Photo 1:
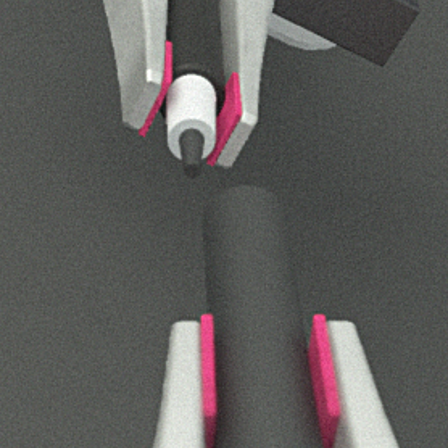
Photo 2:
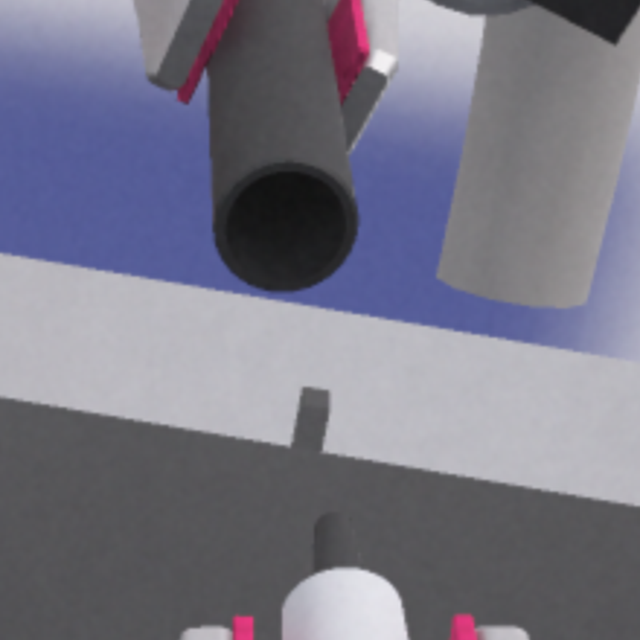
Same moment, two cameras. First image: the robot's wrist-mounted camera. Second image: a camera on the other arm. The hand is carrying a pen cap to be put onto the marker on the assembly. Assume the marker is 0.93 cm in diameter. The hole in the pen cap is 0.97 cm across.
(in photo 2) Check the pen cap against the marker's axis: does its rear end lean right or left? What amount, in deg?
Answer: left, 1°
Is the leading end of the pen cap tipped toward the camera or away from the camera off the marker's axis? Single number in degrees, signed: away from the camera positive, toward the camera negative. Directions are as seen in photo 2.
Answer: 0
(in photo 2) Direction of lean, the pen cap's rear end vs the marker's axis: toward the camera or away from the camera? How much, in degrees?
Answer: 0°
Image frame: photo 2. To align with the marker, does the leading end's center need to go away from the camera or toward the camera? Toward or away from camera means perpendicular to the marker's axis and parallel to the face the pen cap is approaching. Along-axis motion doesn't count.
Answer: away
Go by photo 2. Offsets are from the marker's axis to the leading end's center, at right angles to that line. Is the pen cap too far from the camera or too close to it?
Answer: Too close to the camera, by 10.5 mm.
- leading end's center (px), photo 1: x=243, y=220
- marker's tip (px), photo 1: x=192, y=171
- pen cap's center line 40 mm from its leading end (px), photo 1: x=266, y=426
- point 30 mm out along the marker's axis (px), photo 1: x=193, y=282
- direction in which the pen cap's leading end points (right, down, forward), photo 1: [0.01, -0.73, 0.69]
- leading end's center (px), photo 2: x=285, y=228
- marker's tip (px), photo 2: x=333, y=527
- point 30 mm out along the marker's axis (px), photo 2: x=313, y=316
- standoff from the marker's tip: 26.1 mm
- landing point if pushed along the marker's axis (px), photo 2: x=299, y=408
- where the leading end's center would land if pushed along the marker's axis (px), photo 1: x=236, y=127
